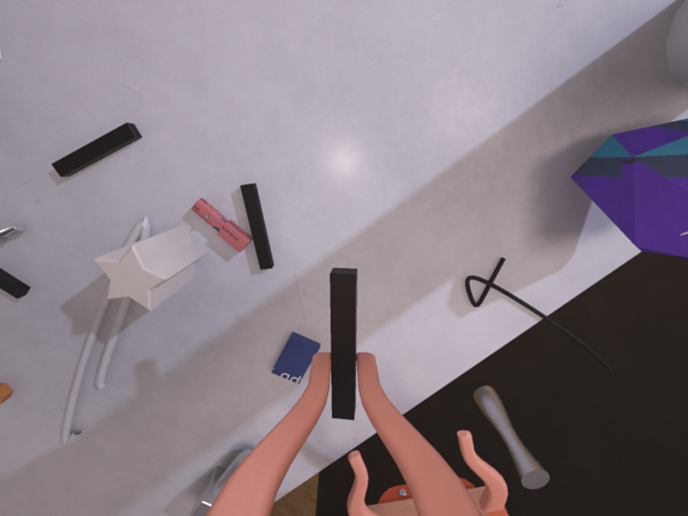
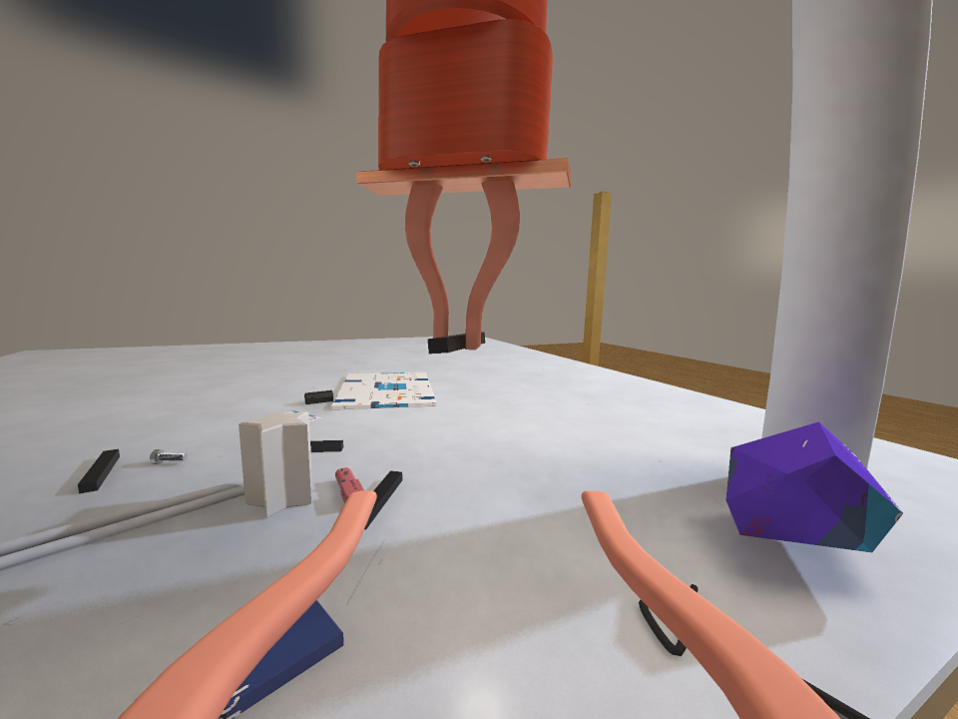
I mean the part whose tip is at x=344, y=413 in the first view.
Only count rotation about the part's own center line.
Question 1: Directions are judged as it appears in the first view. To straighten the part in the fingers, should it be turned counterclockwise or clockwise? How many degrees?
7° counterclockwise
